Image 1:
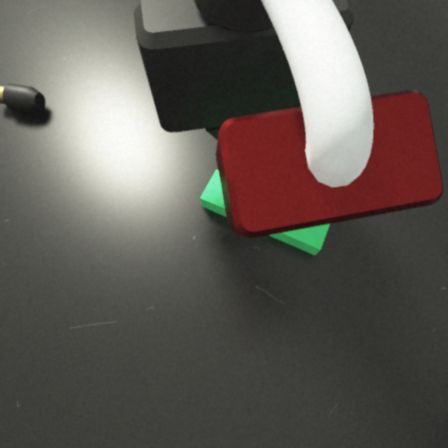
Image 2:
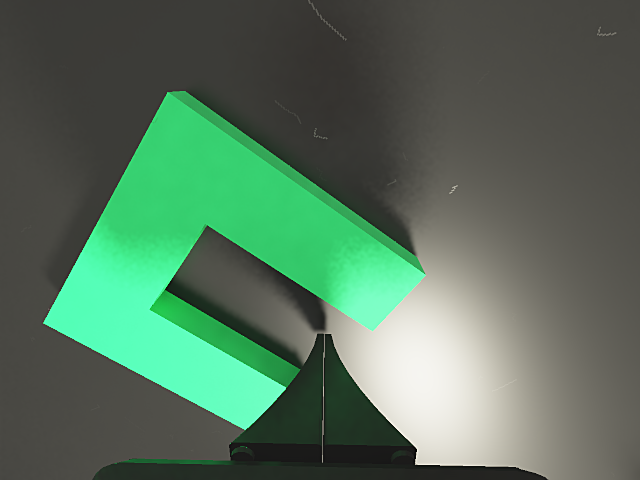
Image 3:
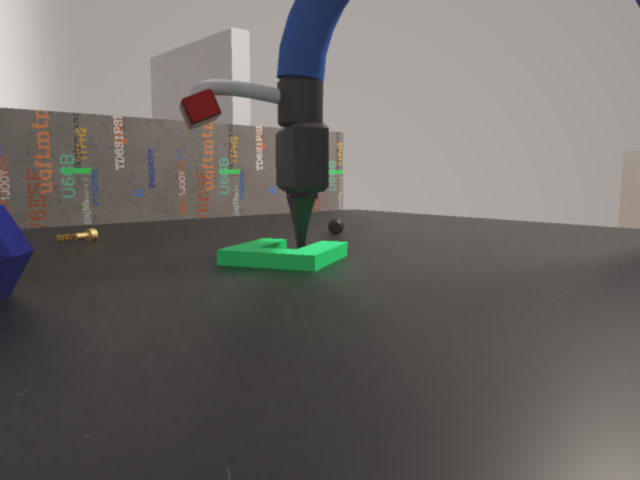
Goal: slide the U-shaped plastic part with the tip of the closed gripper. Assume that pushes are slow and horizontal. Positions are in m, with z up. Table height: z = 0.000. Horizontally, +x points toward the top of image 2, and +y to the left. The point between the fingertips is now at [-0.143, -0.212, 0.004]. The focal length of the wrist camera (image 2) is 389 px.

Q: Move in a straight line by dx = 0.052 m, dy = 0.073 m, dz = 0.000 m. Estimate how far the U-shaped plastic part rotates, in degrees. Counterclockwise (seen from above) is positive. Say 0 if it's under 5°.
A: 0
